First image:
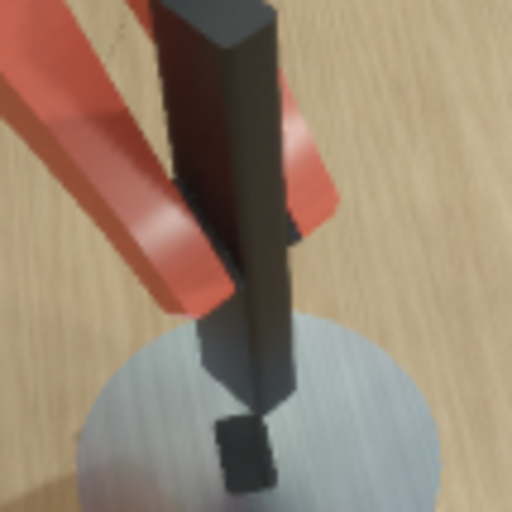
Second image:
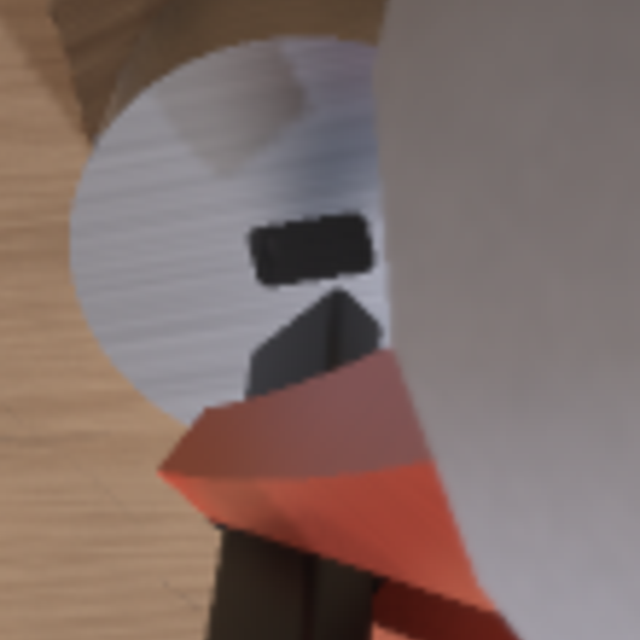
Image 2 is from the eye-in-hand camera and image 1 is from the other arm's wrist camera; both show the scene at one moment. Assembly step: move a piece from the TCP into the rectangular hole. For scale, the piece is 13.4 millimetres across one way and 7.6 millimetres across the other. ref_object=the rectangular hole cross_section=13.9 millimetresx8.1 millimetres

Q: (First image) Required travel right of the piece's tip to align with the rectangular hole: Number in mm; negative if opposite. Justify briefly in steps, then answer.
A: Leading end at (248, 375), rectangular hole at (245, 453)
Gap along the axis ≈ 18.0 mm
Pushed straight in, it lands at (253, 444)
Its miss has a component of 8.4 px right
Scale that way ≈ 6.61 px/mm
Offset = 8.4 / 6.61 = 1.3 mm
So: -1.3

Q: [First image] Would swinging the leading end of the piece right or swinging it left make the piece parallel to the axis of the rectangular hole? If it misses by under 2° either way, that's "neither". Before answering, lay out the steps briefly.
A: Leading end at (248, 375)
50 mm back along its center line: (222, 114)
If it were straight, that would be at (231, 116)
The difference has a component of 9.1 px left
At about 9.01 px/mm, that's 9.1 / 9.01 = 1.0 mm
Its rear end leans asin(1.0 / 50) = 1° that way, so its leading end points right
So: neither

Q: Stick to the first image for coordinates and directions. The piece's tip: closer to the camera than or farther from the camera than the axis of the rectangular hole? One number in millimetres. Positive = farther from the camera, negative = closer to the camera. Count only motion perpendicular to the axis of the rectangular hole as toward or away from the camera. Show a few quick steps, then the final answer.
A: The first image: leading end at (248, 375), rectangular hole at (245, 453)
The second image: leading end at (316, 344), rectangular hole at (311, 250)
Let g be the gap along the axis, d the offset away from the first image's camera, and s the offset to the right in the first image
s ≈ 1.3 mm
In the first image it looks 10.7 mm out along the axis: 0.52 g + 0.85 d = 10.7
In the second image it looks 1.7 mm across the axis (right is positive): 0.98 d + 0.19 s = 1.7
Solving: g = 18.2 mm, d = 1.5 mm
So: +1.5

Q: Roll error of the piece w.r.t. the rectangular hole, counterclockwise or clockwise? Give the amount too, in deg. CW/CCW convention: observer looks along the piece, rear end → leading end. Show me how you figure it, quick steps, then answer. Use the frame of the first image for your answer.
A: Across its leading end, its midline runs from (228, 391) to (268, 360)
Matched to the rectangular hole, that would run from (222, 380) to (275, 370)
So it's rolled about 32° counterclockwise
So: 32° counterclockwise

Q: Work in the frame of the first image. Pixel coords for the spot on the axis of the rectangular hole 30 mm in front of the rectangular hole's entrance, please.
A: (236, 334)

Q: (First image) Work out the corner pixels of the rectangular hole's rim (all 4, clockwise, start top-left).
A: (211, 419), (263, 410), (280, 487), (226, 497)

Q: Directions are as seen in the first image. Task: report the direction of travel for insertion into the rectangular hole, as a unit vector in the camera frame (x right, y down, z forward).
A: [0.03, 0.52, 0.86]

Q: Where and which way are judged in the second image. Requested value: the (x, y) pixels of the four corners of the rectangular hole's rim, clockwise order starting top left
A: (244, 228), (365, 209), (378, 271), (259, 289)

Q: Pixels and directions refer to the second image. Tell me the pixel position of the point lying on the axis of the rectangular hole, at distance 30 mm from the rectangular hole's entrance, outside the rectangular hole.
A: (292, 399)

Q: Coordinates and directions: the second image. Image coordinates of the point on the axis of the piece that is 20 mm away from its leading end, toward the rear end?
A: (305, 453)

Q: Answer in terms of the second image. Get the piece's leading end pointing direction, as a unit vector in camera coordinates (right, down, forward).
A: [0.12, -0.55, 0.82]

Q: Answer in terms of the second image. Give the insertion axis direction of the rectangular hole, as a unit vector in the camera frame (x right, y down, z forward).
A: [0.13, -0.57, 0.81]

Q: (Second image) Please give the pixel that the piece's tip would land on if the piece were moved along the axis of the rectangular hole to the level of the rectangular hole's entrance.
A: (325, 259)
